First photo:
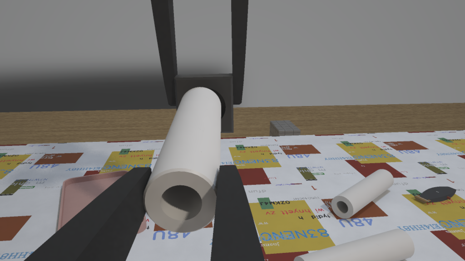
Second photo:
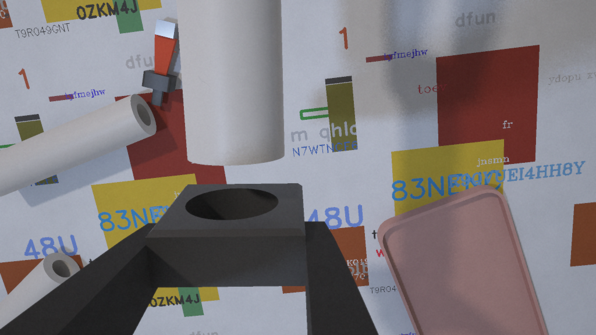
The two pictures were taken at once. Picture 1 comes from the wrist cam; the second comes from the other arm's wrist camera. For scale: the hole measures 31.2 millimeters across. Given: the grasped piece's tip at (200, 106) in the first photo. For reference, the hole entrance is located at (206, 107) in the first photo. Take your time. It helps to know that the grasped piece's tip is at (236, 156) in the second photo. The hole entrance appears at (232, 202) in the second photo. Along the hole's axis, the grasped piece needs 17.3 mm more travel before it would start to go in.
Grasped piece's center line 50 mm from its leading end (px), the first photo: (195, 131)
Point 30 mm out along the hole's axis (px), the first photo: (203, 117)
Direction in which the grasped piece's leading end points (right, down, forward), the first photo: [-0.02, -0.37, 0.93]
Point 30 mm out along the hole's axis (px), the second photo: (227, 114)
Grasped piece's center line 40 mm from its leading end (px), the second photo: (230, 23)
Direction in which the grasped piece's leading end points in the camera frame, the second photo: [0.02, 0.98, 0.21]
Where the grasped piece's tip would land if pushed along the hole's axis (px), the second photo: (239, 207)
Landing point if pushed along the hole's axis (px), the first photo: (202, 101)

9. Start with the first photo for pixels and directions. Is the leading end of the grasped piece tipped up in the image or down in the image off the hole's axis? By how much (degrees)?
Up, 4°

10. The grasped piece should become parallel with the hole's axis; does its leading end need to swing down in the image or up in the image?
Down

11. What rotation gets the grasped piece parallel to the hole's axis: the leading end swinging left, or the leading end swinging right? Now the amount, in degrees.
0°

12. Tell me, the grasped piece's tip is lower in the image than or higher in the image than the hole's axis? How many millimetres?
Higher, 5 mm
